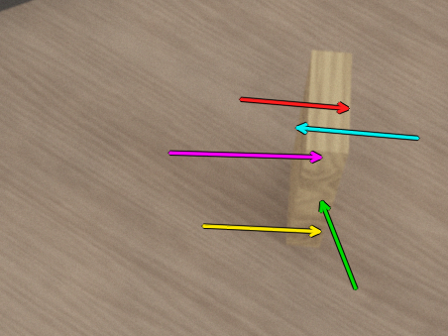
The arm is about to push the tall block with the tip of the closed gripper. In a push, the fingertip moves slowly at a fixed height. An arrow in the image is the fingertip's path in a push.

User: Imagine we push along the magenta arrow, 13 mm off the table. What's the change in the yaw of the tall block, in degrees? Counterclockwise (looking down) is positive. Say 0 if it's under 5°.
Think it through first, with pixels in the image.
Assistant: The push goes from [170, 152] to [319, 157].
In the image, it goes mostly right.
The center of mass is at [316, 157]. Projected to the push's height, it's at [307, 191].
The push's line passes above the center of mass.
Pushing right, above the center of mass, turns it clockwise.
Answer: -44
